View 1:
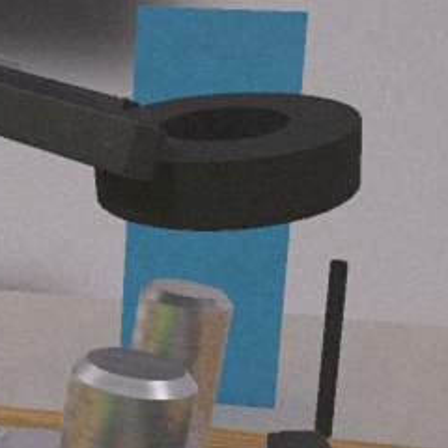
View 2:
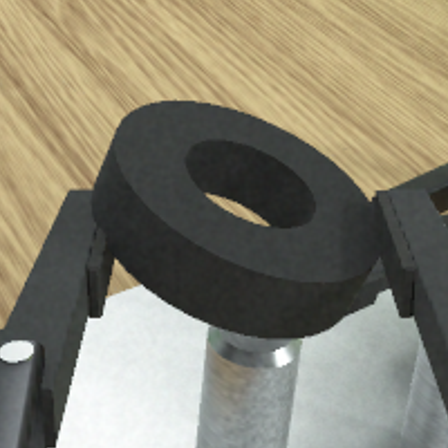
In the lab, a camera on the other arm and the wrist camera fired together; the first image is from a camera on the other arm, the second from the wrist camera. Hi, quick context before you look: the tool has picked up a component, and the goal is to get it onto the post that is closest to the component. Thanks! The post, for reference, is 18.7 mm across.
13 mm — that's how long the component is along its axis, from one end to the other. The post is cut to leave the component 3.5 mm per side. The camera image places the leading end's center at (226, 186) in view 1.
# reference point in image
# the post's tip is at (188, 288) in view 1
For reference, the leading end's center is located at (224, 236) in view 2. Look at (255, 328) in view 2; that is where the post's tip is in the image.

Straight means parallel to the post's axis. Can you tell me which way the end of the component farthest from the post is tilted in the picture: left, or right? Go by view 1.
Left
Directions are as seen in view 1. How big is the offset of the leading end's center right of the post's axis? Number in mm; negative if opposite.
3.8
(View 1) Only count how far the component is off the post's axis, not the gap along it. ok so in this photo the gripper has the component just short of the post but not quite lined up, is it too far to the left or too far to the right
too far to the right
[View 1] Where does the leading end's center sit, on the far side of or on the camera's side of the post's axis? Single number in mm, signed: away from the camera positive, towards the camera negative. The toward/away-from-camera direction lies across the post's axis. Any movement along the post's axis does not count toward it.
7.0
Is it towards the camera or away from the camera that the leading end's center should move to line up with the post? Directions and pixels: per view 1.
towards
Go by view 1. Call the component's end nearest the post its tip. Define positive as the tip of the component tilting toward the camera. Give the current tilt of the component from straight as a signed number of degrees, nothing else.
-12
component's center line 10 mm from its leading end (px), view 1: (224, 137)
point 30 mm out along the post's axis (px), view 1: (215, 137)
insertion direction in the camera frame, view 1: [-0.15, 0.96, 0.23]
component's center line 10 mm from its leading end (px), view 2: (245, 194)
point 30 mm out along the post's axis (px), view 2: (272, 193)
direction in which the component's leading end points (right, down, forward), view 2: [-0.37, 0.84, 0.39]
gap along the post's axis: 20.5 mm
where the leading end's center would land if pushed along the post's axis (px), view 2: (215, 327)
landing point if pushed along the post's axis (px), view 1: (208, 284)
